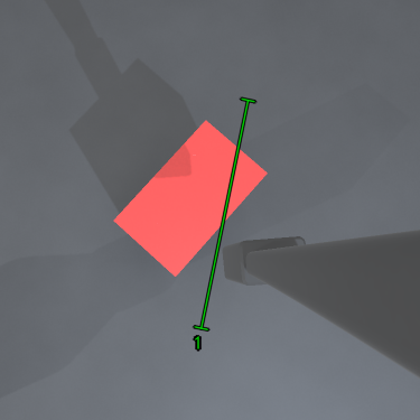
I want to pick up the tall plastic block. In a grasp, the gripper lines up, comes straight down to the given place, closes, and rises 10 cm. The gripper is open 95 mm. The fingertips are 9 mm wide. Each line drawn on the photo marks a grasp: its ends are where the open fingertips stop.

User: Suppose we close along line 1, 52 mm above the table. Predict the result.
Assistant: It slips out as the fingers close.
